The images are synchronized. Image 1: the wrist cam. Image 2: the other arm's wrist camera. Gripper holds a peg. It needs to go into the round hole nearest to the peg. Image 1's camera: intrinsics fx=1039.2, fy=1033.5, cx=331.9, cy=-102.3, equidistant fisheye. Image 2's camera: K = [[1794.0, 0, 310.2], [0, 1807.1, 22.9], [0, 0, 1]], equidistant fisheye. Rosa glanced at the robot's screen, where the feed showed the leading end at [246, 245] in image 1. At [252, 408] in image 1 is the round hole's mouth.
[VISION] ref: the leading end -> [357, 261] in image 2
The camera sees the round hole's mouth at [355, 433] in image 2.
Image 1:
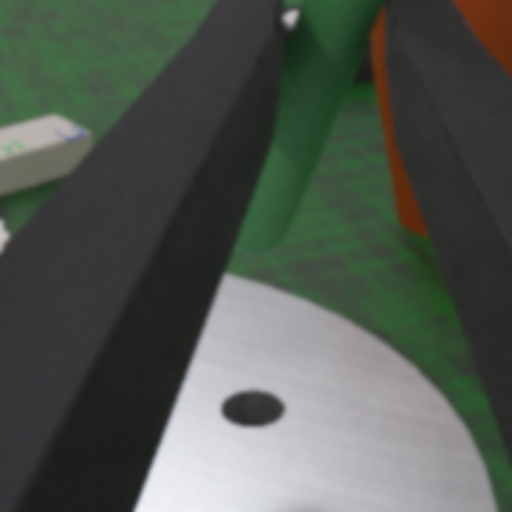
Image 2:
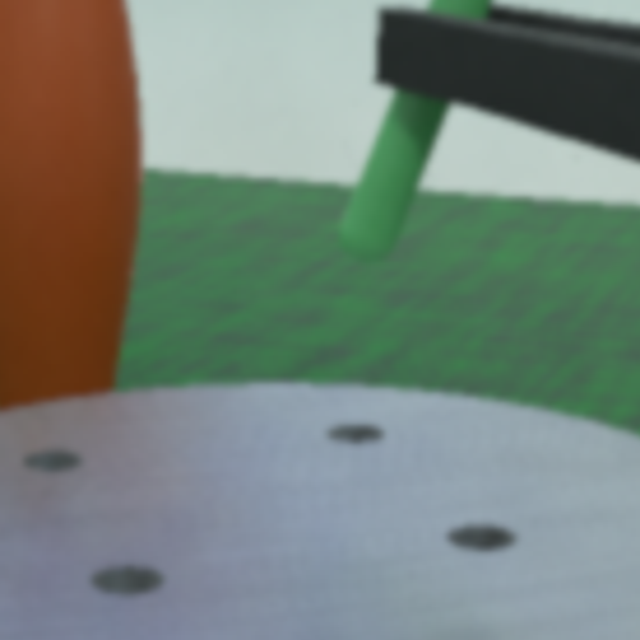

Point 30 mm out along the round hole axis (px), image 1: [245, 195]
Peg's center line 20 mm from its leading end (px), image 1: [301, 106]
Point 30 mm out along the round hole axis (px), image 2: [358, 213]
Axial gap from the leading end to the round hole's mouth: 23.5 mm
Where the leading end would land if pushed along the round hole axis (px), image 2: [355, 433]
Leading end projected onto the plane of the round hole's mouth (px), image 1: [252, 408]
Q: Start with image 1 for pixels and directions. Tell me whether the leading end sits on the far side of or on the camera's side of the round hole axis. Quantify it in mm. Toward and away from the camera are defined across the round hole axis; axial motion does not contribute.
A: Far side, 0.1 mm
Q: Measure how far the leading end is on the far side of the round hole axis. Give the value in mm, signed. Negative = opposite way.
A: 0.1
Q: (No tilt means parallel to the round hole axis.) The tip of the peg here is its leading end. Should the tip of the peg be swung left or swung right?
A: It should be swung right.
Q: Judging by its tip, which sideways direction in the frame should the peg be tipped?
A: Right
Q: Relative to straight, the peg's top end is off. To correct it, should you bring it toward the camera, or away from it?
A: away
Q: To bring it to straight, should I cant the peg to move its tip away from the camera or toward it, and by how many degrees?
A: Tip toward the camera, 13°
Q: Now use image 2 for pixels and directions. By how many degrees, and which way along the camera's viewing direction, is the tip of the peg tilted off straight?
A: 6° toward the camera
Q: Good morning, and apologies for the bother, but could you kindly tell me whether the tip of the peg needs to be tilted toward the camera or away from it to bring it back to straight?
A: Away
